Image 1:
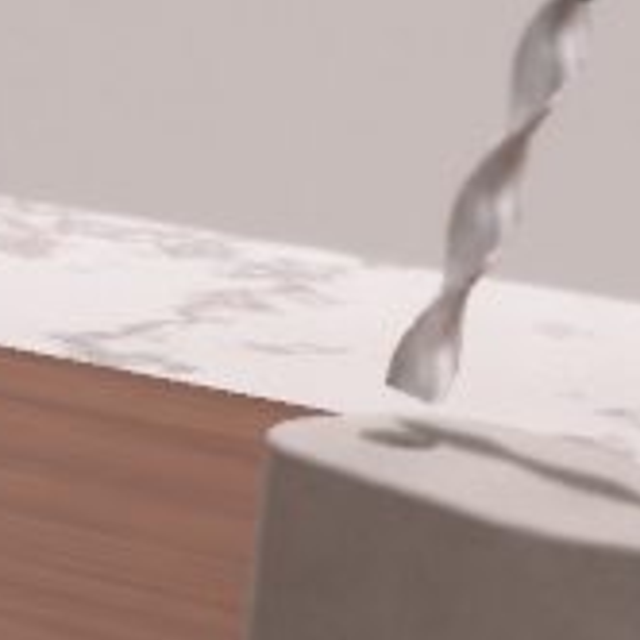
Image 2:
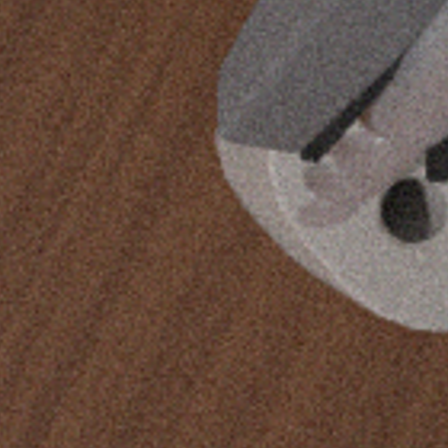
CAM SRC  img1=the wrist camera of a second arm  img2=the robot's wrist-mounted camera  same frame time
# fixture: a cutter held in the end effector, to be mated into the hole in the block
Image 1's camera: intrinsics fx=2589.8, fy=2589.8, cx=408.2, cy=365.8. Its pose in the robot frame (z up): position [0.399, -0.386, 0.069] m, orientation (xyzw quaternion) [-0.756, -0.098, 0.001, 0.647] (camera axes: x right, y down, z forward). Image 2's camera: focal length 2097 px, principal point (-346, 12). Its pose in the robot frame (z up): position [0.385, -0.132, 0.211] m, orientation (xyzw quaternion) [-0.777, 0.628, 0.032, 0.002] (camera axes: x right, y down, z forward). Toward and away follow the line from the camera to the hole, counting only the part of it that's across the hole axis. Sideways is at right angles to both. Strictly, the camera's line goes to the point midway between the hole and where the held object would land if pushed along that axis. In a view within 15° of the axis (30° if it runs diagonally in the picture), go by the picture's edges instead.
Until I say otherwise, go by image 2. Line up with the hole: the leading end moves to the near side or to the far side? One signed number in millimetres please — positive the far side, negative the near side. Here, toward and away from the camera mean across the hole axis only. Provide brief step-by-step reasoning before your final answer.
Image 2: leading end at (321, 199), hole at (415, 210)
Image 1: leading end at (412, 395), hole at (399, 439)
Let g be the gap along the axis, d the offset away from image 2's camera, and s the offset downward in image 2
s ≈ 2.3 mm
In image 2 it looks -7.2 mm out along the axis: 0.32 g + 0.95 d - 0.02 s = -7.2
In image 1 it looks 3.6 mm out along the axis: 0.98 g - 0.18 d + 0.06 s = 3.6
Solving: g = 2.0 mm, d = -8.2 mm
Answer: 8.2
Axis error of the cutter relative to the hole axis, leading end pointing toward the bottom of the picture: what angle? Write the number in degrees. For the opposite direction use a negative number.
11
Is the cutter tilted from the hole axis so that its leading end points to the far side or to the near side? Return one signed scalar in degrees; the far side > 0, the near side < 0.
12
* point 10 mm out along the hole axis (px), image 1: (416, 312)
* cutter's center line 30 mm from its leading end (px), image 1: (552, 49)
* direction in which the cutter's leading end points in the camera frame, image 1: [-0.37, 0.93, 0.03]
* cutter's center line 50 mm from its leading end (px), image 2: (439, 81)
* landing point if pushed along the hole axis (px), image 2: (315, 196)
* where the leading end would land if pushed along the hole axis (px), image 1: (409, 420)
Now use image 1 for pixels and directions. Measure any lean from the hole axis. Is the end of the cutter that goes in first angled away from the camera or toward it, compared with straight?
toward
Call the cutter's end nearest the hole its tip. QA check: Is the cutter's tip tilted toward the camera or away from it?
The tip is tilted 8° toward the camera.
